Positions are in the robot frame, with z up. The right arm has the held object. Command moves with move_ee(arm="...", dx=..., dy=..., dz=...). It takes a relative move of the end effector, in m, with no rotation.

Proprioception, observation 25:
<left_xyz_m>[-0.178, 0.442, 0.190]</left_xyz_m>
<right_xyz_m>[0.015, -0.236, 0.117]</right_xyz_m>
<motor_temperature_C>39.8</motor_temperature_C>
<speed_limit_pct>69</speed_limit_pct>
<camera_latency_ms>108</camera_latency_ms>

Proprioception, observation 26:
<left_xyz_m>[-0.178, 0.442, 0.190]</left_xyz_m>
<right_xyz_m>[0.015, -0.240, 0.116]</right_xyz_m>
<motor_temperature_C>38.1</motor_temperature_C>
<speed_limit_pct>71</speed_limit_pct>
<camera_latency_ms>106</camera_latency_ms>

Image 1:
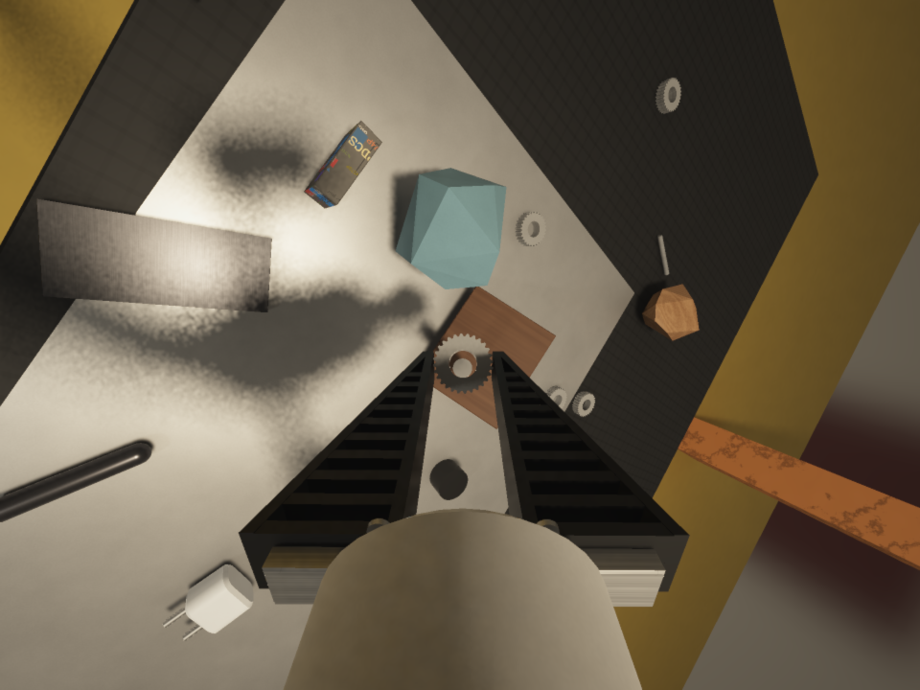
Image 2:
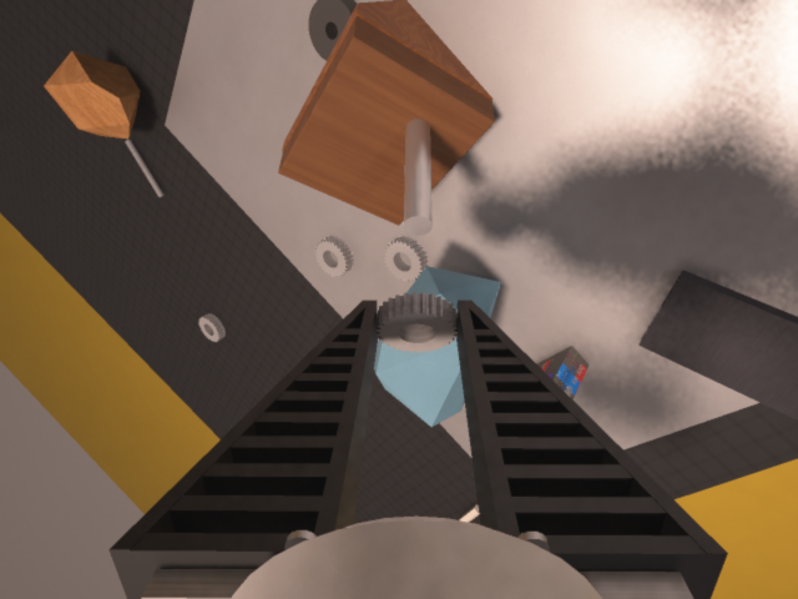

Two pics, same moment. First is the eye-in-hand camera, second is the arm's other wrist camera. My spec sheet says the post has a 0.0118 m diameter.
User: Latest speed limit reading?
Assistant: 71%
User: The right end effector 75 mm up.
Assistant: move_ee(arm="right", dx=0.000, dy=0.000, dz=0.075)
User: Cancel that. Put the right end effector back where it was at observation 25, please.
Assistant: move_ee(arm="right", dx=0.000, dy=0.004, dz=0.001)
